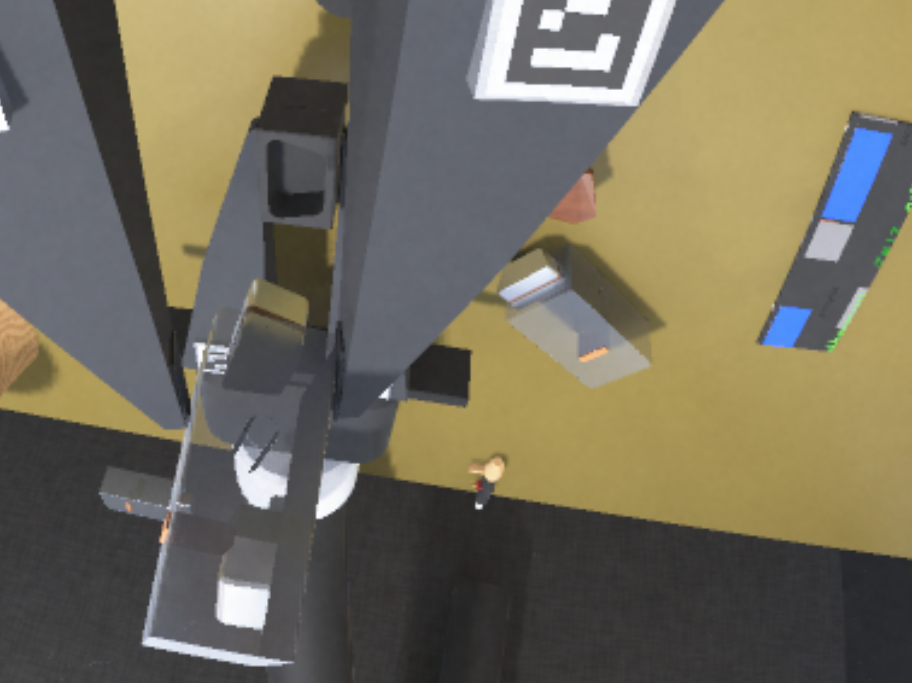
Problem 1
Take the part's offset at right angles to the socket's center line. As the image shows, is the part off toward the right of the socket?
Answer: Yes
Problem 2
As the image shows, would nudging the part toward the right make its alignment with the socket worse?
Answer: Yes
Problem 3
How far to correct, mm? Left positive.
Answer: 1.3 mm
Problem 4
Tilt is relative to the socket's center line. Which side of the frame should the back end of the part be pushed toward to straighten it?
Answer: Left
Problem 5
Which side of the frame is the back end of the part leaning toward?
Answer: Right
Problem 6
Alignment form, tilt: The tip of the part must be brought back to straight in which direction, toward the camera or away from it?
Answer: The tip must be brought back 6° away from the camera.
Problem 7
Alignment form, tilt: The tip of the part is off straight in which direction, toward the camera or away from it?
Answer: The tip is off straight by 6° toward the camera.
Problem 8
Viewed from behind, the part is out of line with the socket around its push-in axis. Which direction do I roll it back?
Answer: Counterclockwise
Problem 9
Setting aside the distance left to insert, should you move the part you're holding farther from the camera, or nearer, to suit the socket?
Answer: Farther
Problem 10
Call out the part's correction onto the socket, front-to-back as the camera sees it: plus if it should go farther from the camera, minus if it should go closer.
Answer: +15.9 mm
